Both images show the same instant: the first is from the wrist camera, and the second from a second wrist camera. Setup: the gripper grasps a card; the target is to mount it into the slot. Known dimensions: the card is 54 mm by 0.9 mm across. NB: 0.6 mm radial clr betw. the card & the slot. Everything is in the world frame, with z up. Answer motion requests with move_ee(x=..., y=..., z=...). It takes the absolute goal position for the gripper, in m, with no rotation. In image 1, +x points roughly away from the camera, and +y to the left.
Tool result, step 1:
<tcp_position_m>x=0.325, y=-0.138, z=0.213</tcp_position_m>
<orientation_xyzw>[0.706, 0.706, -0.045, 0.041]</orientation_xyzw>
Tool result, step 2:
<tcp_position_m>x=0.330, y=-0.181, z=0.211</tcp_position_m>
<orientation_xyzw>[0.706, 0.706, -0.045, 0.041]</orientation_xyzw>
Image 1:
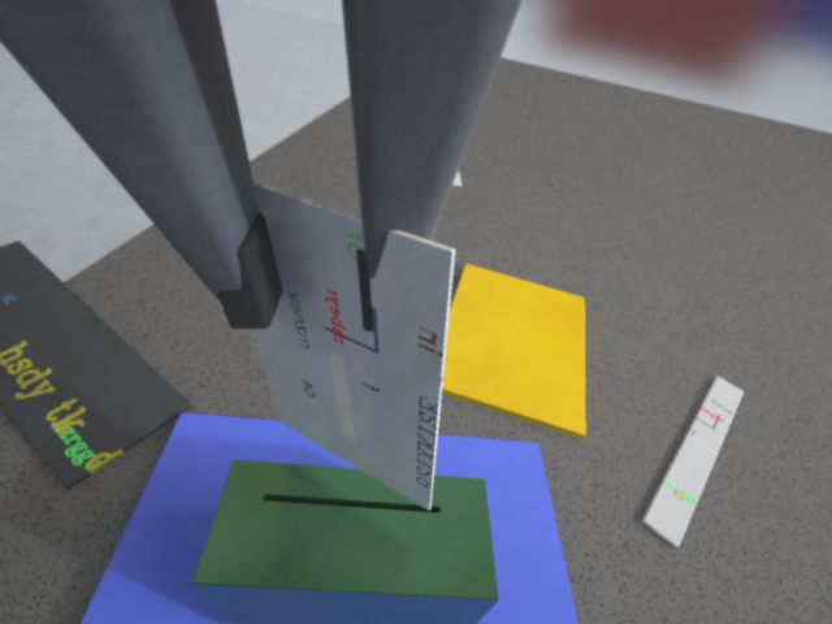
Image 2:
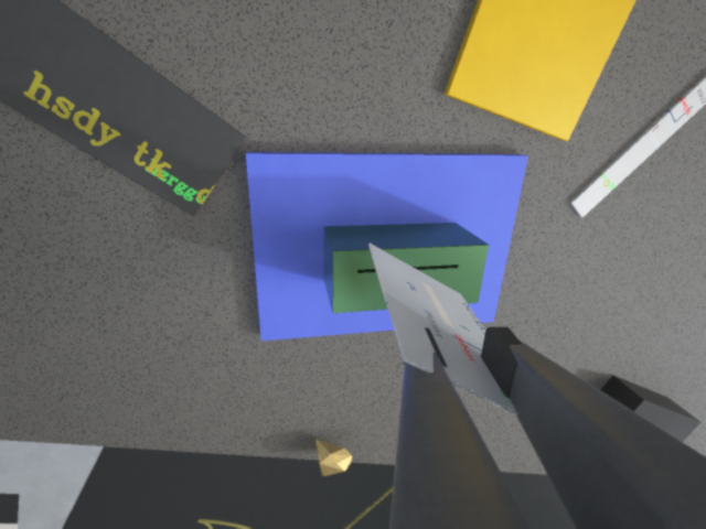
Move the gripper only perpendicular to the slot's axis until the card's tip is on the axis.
move_ee(x=0.324, y=-0.183, z=0.211)
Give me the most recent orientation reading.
[0.706, 0.706, -0.045, 0.041]
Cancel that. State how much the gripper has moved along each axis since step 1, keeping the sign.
x=0.005, y=-0.043, z=-0.002
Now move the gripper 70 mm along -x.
move_ee(x=0.260, y=-0.181, z=0.211)
